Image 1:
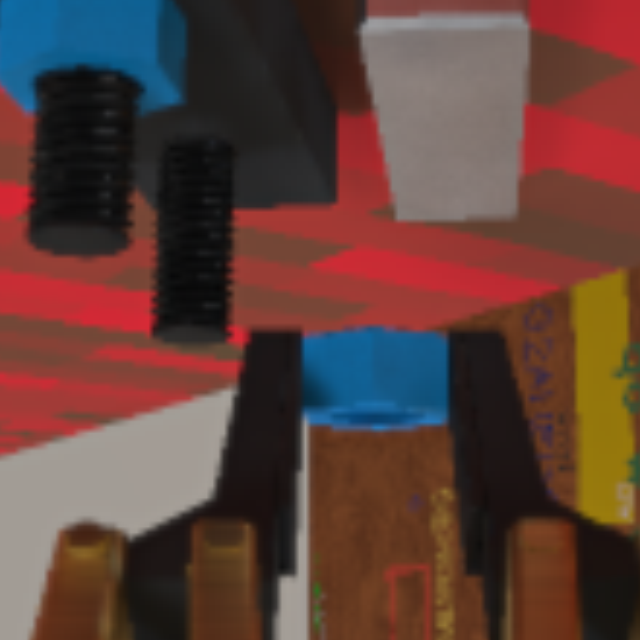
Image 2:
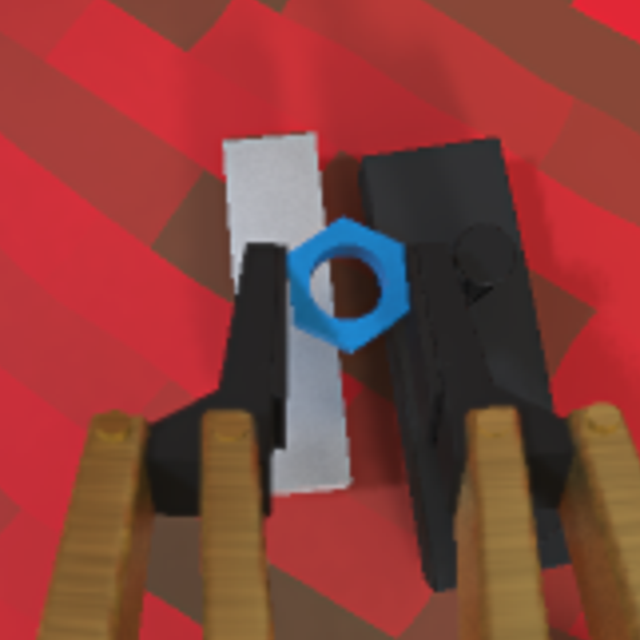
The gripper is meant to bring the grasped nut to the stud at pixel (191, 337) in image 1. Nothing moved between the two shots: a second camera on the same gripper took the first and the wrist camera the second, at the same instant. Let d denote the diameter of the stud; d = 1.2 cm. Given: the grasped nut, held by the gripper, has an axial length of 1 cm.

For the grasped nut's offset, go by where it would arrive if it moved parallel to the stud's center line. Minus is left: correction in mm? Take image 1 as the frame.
-25.6 mm
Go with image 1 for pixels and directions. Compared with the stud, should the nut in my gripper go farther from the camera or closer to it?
It should go farther from the camera.
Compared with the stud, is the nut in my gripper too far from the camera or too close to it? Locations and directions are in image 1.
It's too close to the camera.
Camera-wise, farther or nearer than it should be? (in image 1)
Nearer
